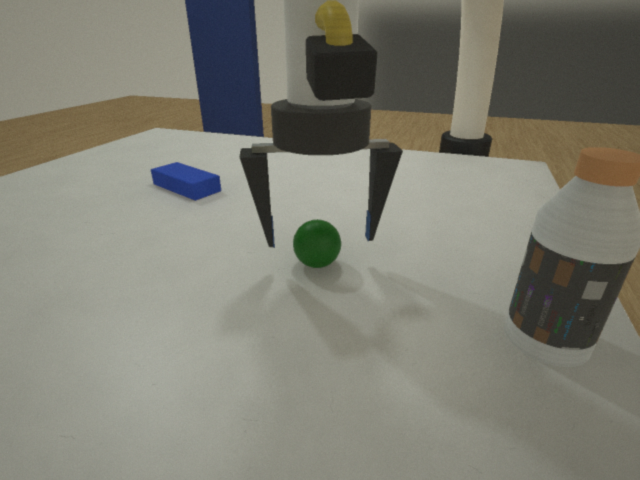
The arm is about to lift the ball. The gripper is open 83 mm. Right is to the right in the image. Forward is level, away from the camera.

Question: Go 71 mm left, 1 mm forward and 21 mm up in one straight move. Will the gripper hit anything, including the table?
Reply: Yes
